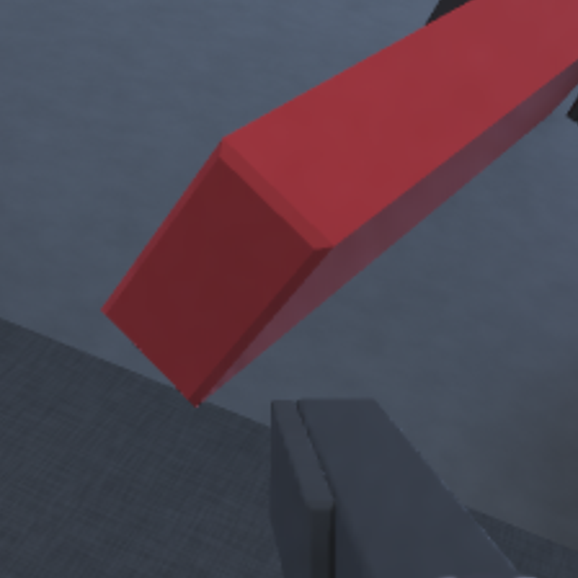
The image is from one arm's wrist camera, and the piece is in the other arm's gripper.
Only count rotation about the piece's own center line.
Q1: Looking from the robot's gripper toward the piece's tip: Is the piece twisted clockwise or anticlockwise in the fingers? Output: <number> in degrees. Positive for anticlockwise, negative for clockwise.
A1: 7

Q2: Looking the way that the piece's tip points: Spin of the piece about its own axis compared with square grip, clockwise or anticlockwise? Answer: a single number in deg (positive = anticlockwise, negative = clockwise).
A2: 7

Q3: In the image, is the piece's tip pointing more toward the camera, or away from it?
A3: Toward
